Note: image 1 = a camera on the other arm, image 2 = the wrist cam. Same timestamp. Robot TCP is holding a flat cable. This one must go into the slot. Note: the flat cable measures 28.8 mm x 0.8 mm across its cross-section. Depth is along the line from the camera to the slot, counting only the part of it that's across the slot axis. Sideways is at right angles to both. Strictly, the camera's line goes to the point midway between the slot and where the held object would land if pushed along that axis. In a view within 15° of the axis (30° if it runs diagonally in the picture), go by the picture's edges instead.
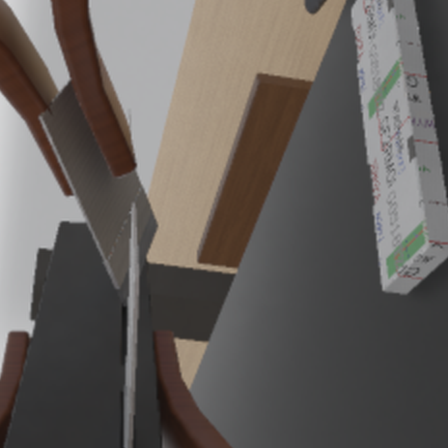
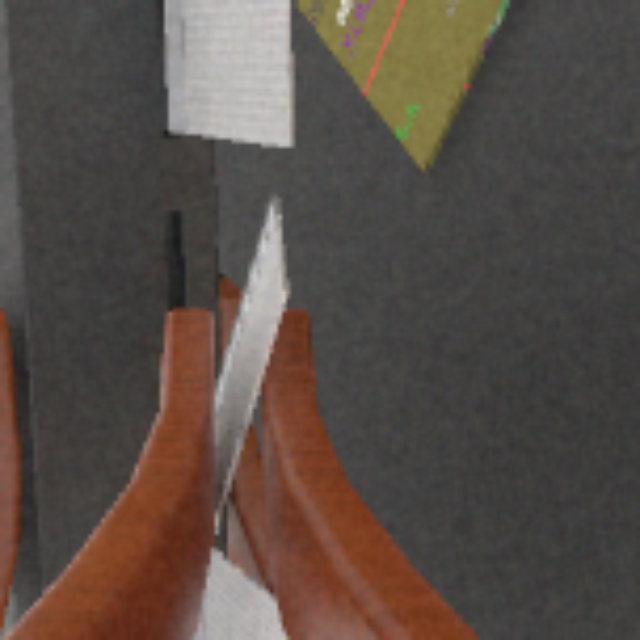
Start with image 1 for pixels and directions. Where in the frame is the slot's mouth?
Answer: [126, 327]

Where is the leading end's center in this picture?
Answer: [142, 263]

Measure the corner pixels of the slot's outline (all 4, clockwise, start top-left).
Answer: [121, 297], [130, 297], [132, 364], [121, 364]

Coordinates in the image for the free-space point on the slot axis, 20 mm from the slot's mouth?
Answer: [129, 234]

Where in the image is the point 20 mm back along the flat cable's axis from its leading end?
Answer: [105, 174]

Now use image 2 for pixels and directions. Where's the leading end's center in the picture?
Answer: [240, 314]

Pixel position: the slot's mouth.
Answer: [180, 335]

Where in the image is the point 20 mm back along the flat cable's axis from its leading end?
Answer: [241, 372]

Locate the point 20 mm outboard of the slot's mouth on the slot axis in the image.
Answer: [244, 366]

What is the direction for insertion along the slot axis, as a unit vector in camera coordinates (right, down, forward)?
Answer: [-0.36, -0.20, 0.91]

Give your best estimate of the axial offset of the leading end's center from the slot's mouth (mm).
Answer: 12.4

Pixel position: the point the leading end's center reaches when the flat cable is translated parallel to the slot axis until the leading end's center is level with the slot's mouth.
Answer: [201, 297]

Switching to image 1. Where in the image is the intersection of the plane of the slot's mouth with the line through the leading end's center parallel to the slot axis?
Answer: [140, 318]

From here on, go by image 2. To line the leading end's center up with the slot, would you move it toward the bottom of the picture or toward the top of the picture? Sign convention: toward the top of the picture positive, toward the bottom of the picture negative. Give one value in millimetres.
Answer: -5.2

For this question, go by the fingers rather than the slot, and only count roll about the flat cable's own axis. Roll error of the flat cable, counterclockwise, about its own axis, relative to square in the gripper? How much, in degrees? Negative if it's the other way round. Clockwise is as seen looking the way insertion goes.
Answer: -16

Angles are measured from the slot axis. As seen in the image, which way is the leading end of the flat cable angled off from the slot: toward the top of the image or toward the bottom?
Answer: top

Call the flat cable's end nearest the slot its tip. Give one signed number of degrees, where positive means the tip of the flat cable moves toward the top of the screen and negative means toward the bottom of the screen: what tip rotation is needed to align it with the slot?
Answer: -17

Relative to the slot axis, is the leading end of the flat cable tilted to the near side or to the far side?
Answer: far side

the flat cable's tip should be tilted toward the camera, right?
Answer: yes

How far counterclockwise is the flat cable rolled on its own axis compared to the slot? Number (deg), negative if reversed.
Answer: -16

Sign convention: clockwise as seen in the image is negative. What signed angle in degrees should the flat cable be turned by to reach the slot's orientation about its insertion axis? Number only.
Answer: 16

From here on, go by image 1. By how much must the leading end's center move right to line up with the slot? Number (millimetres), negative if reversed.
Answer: -2.7

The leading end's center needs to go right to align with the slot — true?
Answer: no
